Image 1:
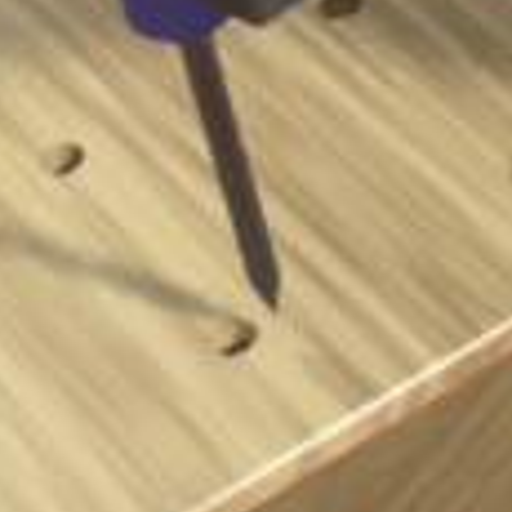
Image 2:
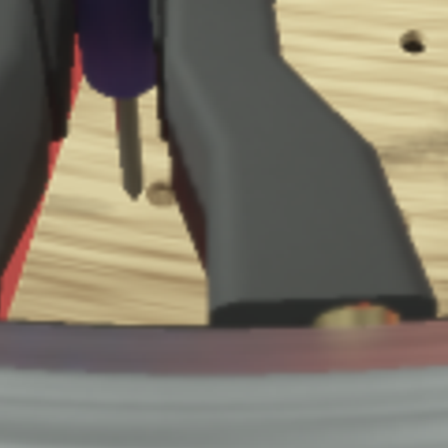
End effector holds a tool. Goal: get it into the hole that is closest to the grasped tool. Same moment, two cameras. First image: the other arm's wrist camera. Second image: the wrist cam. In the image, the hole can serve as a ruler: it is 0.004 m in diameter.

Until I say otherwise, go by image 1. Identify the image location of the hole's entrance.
(232, 337)
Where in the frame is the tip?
(274, 312)
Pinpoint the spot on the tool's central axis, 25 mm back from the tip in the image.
(199, 54)
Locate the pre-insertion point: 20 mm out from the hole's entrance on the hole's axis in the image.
(172, 142)
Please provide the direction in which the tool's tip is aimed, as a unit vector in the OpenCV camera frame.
[0.14, 0.66, 0.74]
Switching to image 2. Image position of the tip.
(134, 200)
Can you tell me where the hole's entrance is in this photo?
(162, 193)
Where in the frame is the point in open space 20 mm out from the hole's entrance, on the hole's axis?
(153, 107)
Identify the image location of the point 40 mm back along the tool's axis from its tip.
(117, 6)
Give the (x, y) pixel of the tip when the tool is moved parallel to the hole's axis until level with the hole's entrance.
(136, 210)
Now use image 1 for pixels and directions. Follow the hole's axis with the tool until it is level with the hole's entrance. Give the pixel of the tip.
(281, 336)
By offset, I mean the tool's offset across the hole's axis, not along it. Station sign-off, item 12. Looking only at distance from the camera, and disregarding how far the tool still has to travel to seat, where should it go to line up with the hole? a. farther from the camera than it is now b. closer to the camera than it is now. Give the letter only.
a
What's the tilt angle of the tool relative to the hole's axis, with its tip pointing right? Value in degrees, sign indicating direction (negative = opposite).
0
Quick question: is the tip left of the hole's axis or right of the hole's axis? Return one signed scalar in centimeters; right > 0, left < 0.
0.36
